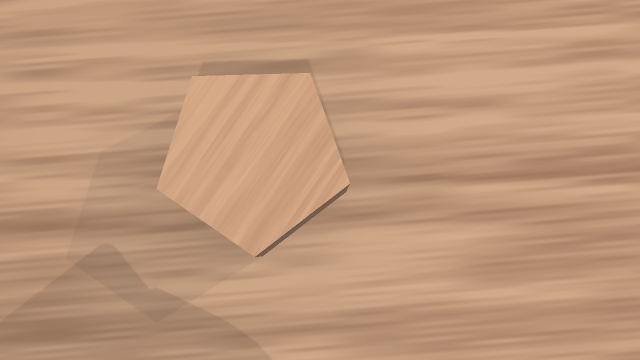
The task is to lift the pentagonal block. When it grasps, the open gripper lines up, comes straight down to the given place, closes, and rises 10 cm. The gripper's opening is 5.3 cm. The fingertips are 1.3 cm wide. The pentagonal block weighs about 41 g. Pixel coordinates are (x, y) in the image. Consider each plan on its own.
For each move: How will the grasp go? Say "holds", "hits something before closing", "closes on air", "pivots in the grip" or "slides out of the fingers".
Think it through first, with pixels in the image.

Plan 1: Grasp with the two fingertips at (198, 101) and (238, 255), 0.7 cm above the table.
Way in: a finger hits the pentagonal block at (205, 80).
Answer: hits something before closing

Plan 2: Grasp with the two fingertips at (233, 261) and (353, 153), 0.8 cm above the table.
Way in: clear.
The fingers overlap it by 2.3 cm from their tips.
Width at the pads: 4.3 cm
Once gripped, the pads press on it about 20° from head-on.
Weight: about 41 g
Center of mass: (256, 161), 2.0 cm horizontally from the middle of where it's gripped
The pads can hold that.
Answer: holds

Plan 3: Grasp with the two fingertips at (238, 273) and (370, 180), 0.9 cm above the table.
Way in: clear.
The fingers overlap it by 2.2 cm from their tips.
Width at the pads: 3.8 cm
Once gripped, the pads press on it about 20° from head-on.
Weight: about 41 g
Center of mass: (256, 161), 2.4 cm horizontally from the middle of where it's gripped
The pads can hold that.
Answer: holds

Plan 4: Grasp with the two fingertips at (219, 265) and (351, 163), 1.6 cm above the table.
Way in: clear.
The fingers overlap it by 1.5 cm from their tips.
Width at the pads: 4.1 cm
Once gripped, the pads press on it about 20° from head-on.
Weight: about 41 g
Center of mass: (256, 161), 2.1 cm horizontally from the middle of where it's gripped
The pads can hold that.
Answer: holds

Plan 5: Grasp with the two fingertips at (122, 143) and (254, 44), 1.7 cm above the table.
Way in: clear.
The fingers overlap it by 1.4 cm from their tips.
They meet a corner or a slope.
That's too steep for friction to hold.
Answer: slides out of the fingers

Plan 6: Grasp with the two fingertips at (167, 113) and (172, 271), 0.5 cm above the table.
Way in: clear.
The fingers overlap it by 2.5 cm from their tips.
They meet a corner or a slope.
That's too steep for friction to hold.
Answer: slides out of the fingers
